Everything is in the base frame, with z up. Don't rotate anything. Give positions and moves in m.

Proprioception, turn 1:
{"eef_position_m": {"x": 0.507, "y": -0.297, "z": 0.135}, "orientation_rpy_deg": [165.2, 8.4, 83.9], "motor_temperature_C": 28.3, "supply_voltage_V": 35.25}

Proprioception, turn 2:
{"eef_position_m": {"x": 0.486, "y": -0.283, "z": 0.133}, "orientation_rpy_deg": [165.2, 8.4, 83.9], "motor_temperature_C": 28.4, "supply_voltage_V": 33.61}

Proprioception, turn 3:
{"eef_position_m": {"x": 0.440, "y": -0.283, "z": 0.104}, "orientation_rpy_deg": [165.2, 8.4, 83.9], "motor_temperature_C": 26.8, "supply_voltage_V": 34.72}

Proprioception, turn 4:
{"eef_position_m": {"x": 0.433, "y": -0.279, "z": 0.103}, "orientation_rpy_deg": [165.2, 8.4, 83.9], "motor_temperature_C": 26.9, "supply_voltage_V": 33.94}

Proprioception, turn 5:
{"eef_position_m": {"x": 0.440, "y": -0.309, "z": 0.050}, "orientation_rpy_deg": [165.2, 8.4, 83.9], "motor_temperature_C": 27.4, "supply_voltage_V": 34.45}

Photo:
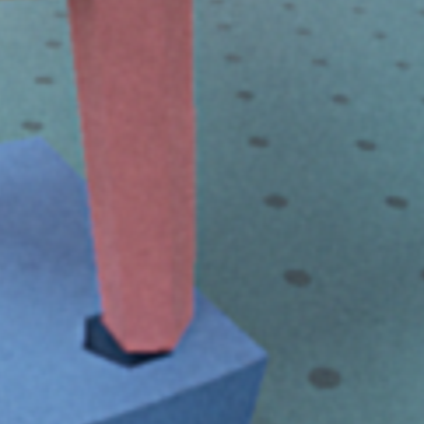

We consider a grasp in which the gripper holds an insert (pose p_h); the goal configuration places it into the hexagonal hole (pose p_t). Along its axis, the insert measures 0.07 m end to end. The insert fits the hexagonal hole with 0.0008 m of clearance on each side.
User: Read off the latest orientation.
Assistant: [165.2, 8.4, 83.9]
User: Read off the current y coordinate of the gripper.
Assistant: -0.309 m
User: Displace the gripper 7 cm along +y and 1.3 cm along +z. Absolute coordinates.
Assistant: {"x": 0.440, "y": -0.239, "z": 0.063}
